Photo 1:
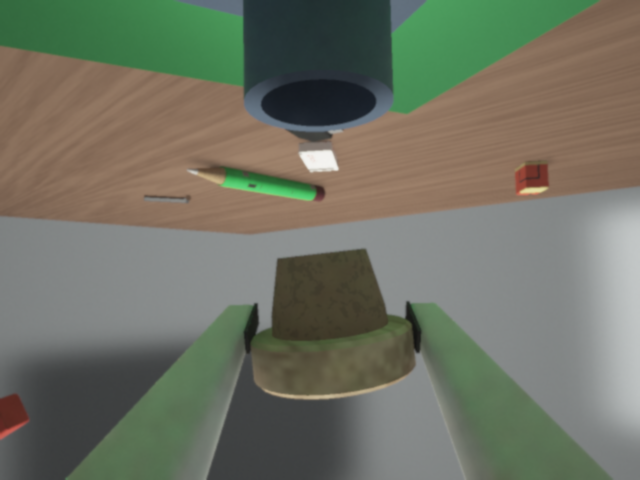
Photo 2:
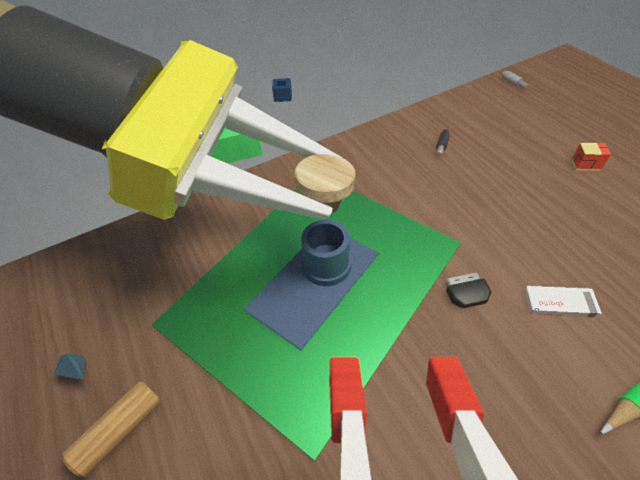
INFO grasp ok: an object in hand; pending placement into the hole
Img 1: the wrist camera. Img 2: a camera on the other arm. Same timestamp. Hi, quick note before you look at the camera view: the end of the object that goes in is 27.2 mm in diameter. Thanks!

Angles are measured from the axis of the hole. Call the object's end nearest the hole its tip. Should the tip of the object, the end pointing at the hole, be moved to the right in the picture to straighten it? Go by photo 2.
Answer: Yes
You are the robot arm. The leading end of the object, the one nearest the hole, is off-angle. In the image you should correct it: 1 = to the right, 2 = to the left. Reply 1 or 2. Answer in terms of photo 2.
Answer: 1
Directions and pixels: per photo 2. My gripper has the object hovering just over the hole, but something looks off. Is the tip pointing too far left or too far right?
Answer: Too far left.
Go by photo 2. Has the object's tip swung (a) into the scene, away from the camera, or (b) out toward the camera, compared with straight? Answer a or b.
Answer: b
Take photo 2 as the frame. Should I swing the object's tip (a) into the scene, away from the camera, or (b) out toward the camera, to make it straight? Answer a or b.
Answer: a
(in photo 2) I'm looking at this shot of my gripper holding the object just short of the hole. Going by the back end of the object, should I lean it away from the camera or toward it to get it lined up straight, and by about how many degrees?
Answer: Toward the camera, 5°
